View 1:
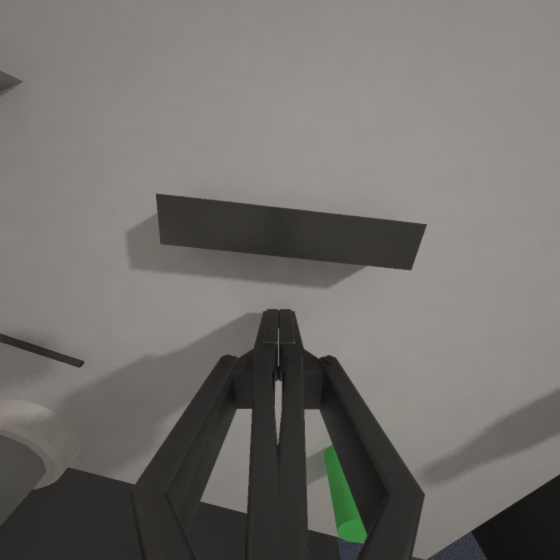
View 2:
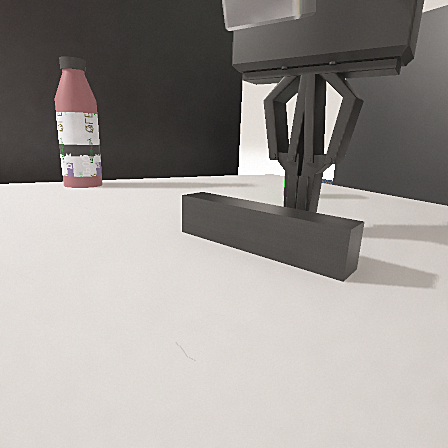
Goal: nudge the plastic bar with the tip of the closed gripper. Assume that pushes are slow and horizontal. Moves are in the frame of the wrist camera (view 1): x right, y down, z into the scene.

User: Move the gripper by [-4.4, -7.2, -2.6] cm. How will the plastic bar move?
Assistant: It slides, and turns clockwise by about 25° (seen from above).

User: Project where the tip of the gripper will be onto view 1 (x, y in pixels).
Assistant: [195, 201]

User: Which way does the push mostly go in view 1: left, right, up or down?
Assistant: up

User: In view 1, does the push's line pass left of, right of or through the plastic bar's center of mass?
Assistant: Left of it
